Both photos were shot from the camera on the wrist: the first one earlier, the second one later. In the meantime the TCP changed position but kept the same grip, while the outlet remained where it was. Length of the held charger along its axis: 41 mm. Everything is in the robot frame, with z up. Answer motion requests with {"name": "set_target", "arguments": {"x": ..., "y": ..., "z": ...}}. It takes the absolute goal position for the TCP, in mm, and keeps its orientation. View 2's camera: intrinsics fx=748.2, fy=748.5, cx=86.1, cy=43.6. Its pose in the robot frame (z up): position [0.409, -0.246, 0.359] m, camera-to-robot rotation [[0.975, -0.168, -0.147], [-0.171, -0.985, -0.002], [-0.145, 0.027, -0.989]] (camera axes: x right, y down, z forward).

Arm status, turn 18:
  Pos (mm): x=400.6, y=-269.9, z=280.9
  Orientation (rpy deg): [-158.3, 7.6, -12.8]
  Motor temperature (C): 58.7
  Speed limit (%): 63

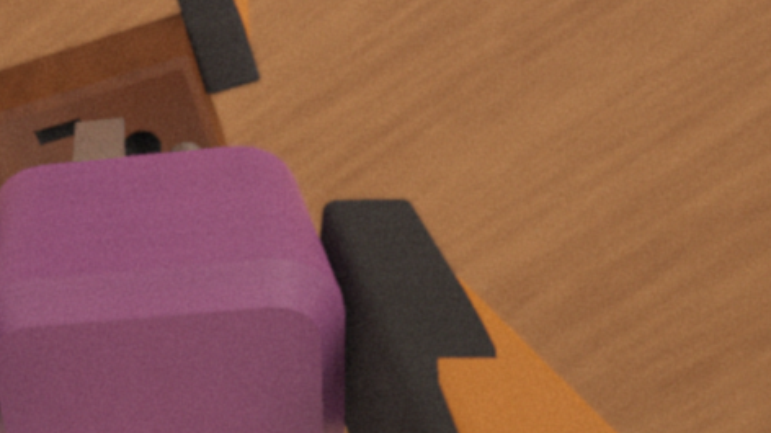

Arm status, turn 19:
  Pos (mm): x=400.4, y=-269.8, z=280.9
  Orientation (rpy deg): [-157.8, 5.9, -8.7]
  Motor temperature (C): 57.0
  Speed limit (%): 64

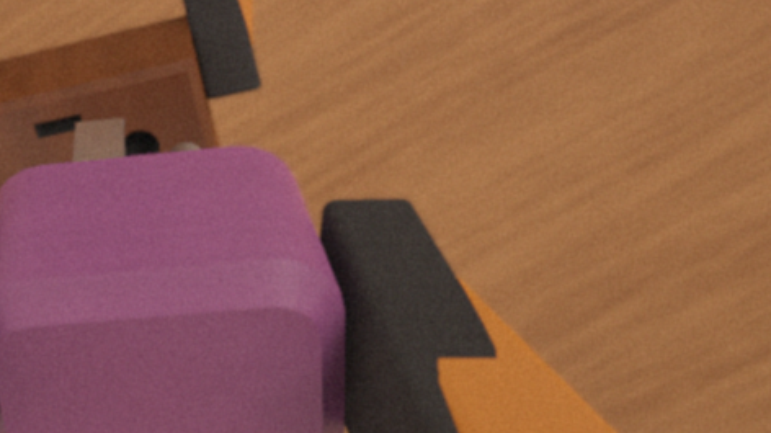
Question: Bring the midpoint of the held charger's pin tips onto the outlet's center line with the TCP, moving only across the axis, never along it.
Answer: {"name": "set_target", "arguments": {"x": 393.6, "y": -273.1, "z": 279.6}}
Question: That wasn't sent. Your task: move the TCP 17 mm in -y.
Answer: {"name": "set_target", "arguments": {"x": 400.4, "y": -286.8, "z": 280.9}}
